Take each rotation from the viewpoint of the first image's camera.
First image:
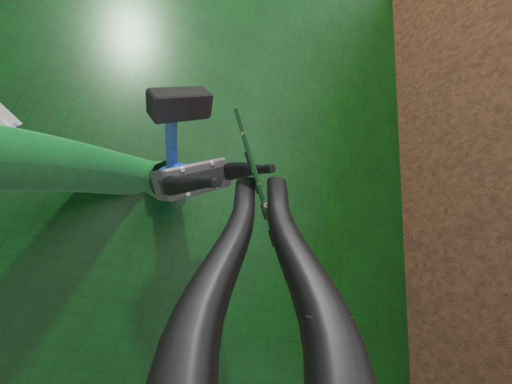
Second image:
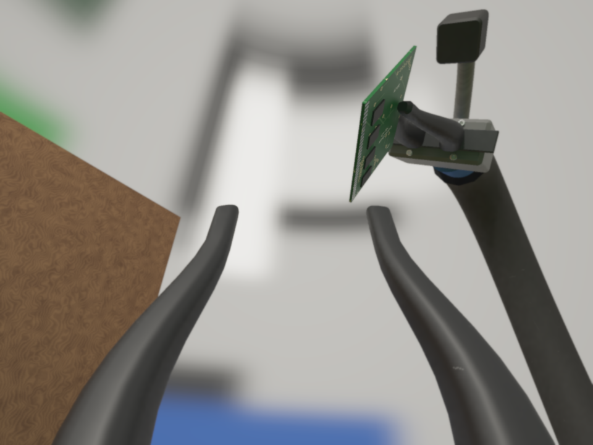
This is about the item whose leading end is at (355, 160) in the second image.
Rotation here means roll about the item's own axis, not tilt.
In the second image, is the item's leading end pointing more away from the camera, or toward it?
toward

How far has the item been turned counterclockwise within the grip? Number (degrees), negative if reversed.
17

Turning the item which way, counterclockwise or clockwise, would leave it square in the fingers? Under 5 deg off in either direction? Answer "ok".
clockwise
